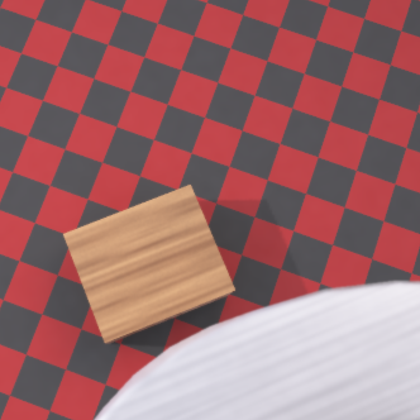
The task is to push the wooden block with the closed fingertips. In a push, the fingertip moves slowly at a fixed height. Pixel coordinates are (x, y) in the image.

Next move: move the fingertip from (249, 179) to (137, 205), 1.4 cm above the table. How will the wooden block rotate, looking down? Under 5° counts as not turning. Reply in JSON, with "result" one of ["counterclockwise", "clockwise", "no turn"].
{"result": "counterclockwise"}
